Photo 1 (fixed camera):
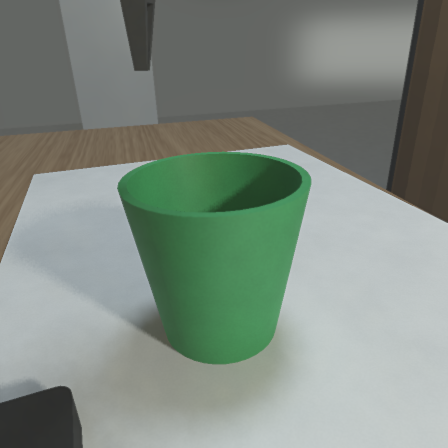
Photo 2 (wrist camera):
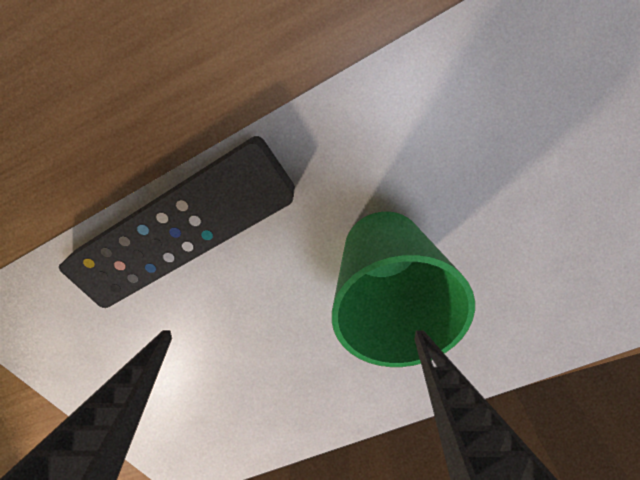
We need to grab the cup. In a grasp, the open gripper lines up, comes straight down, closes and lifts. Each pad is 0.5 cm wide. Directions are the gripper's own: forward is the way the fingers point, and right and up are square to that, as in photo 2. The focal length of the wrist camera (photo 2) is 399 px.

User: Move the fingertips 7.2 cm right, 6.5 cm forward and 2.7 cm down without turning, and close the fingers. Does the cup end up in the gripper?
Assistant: No.

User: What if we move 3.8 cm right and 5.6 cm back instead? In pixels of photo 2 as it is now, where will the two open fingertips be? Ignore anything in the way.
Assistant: [238, 468] and [583, 468]

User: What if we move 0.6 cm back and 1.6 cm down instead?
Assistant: [173, 373] and [413, 373]

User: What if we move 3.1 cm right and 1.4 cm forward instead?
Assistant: [250, 313] and [477, 313]

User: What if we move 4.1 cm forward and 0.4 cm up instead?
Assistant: [196, 270] and [398, 271]

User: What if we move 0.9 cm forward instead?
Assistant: [178, 319] and [410, 320]

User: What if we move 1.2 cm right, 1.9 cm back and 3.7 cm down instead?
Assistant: [201, 433] and [442, 433]

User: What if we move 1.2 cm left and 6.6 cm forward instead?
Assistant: [187, 252] and [368, 252]

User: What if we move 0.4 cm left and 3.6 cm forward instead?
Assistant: [186, 283] and [392, 284]
